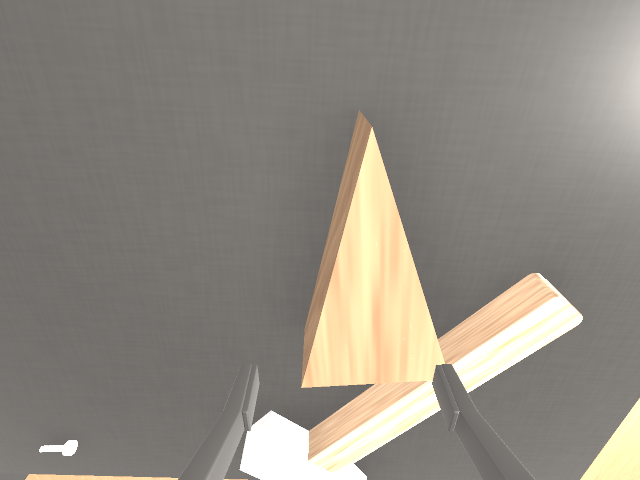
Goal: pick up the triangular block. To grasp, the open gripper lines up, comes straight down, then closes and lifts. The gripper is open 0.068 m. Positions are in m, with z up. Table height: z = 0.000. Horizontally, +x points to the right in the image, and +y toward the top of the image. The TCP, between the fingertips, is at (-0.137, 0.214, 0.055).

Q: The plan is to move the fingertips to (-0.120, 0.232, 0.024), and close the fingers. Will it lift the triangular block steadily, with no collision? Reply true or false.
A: true
